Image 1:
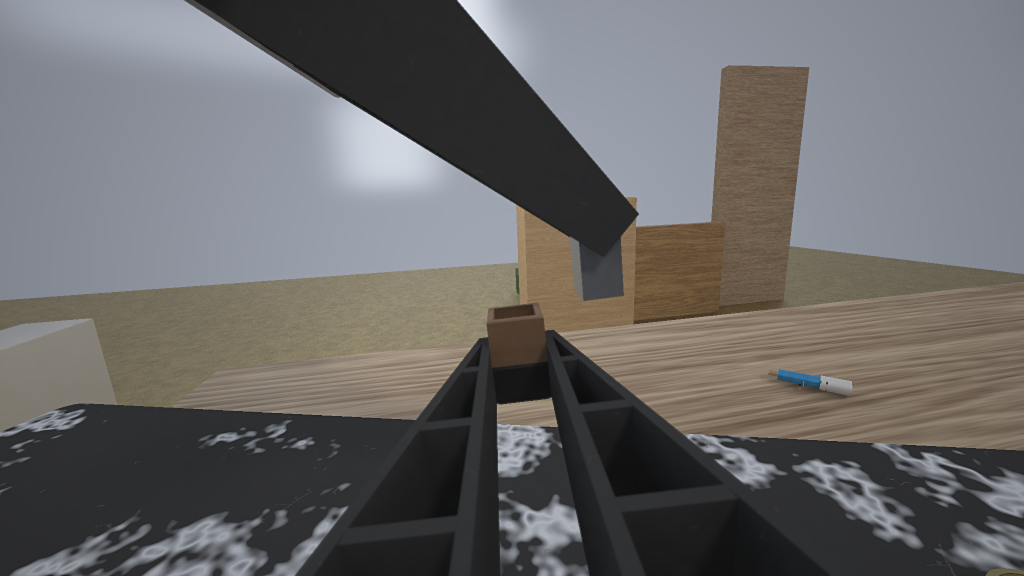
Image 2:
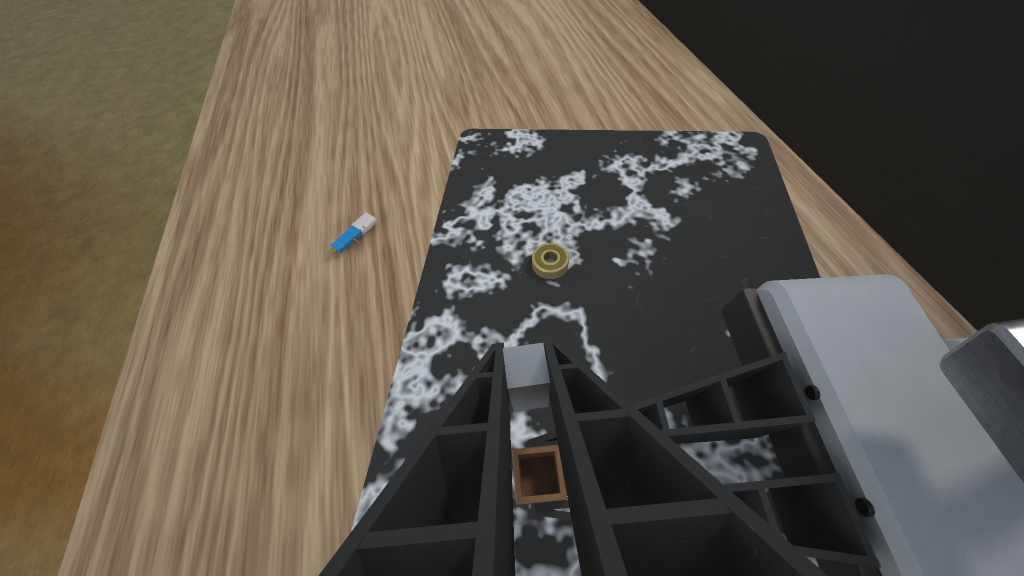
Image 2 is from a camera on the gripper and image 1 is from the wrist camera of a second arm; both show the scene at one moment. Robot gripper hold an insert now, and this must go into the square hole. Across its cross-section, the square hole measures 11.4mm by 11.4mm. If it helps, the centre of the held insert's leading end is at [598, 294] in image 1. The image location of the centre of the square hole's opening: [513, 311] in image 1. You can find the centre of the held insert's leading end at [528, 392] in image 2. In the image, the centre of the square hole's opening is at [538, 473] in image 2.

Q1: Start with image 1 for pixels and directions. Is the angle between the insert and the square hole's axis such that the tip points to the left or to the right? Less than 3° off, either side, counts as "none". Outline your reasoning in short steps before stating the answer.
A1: Tip at [598, 294]
10 mm back along its center line: [595, 258]
If it were straight, that would be at [595, 258]
The difference has a component of 0.0 px to the left
At about 3.72 px/mm, that's 0.0 / 3.72 = 0.0 mm
Its rear end leans asin(0.0 / 10) = 0° that way
Answer: none

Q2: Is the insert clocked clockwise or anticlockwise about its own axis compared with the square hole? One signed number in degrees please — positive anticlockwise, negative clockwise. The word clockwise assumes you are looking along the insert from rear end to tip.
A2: 2

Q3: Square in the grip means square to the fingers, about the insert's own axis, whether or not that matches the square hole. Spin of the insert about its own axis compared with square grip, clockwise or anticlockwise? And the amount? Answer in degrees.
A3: 2° anticlockwise

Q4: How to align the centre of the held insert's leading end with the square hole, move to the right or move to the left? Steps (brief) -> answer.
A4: Tip at [598, 294], square hole at [513, 311]
Gap along the axis ≈ 2.2 mm
Pushed straight in, it lands at [598, 301]
Its miss has a component of 85.2 px to the right
Scale that way ≈ 3.6 px/mm
Offset = 85.2 / 3.6 = 23.7 mm
Answer: Left

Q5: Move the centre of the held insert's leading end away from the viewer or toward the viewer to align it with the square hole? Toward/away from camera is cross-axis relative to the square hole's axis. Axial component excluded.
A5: Toward

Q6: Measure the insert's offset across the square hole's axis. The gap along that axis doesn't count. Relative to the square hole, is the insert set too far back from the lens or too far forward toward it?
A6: Too far back from the lens, 3.1 mm.
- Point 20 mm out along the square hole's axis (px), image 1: [505, 240]
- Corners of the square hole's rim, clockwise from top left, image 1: [493, 308], [532, 304], [536, 314], [493, 319]
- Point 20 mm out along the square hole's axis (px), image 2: [538, 467]
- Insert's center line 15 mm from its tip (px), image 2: [527, 378]
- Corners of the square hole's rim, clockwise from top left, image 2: [517, 454], [555, 451], [560, 493], [521, 497]
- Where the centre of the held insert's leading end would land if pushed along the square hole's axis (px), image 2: [528, 393]
